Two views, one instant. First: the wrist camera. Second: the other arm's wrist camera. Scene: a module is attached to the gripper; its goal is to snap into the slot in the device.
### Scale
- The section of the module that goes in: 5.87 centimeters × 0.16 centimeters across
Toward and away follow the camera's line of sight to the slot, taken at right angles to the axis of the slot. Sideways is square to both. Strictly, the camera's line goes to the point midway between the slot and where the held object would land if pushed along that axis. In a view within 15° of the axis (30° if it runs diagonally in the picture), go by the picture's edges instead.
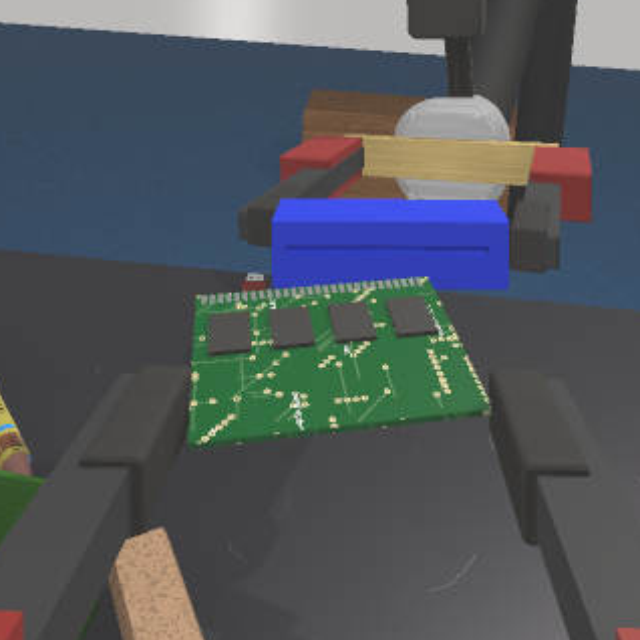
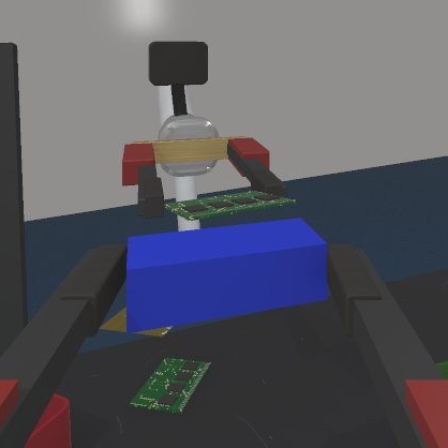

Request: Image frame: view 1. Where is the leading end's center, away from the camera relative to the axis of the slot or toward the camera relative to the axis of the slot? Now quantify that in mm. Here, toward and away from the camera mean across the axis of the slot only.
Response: toward, 0.3 mm
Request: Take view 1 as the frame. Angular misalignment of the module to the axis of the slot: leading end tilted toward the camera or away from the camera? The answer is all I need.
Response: toward
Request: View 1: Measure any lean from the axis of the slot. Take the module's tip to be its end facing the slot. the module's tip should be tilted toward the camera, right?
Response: no
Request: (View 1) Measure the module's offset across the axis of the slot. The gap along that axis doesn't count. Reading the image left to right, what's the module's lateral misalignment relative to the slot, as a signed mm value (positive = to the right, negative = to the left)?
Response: -19.1 mm
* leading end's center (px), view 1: (314, 288)
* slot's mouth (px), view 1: (386, 251)
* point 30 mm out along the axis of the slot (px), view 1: (389, 290)
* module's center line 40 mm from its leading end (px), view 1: (338, 399)
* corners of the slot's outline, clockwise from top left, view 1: (285, 245), (489, 246), (489, 256), (285, 255)
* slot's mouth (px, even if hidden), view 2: (221, 248)
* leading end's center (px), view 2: (245, 210)
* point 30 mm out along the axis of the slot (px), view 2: (208, 219)
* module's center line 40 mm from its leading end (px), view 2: (216, 199)
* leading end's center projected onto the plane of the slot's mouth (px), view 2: (266, 239)
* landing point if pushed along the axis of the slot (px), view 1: (322, 245)
